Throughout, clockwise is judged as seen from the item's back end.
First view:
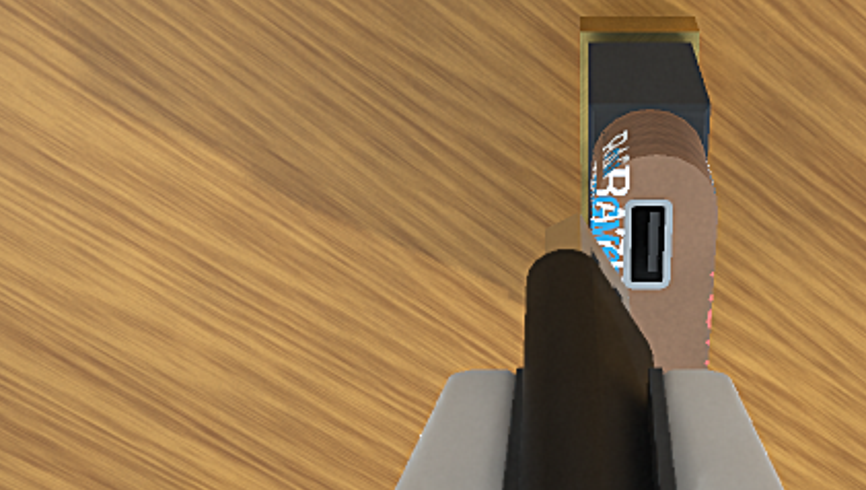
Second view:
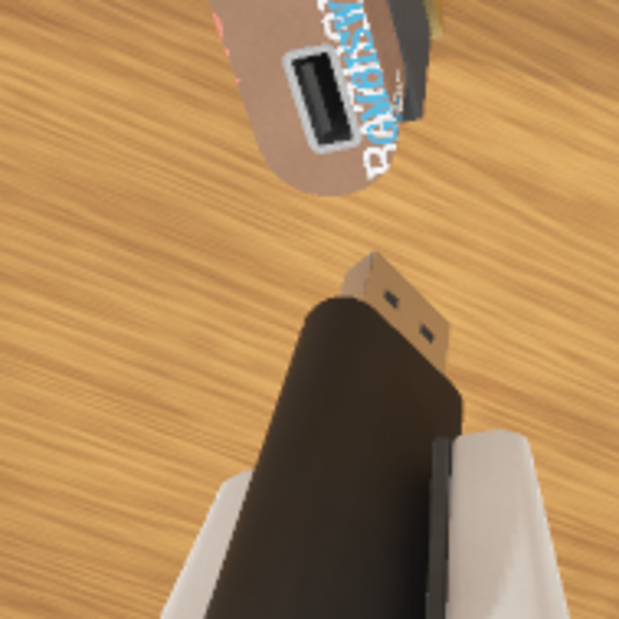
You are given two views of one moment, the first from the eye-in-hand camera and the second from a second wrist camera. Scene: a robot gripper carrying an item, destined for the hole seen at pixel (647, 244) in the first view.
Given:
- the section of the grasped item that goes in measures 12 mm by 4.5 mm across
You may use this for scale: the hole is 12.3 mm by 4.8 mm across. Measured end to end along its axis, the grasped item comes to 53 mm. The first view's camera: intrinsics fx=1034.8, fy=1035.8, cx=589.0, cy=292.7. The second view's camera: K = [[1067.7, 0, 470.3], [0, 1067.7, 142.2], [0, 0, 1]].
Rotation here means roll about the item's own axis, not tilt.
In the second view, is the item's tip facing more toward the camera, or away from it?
away

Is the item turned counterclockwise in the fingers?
yes
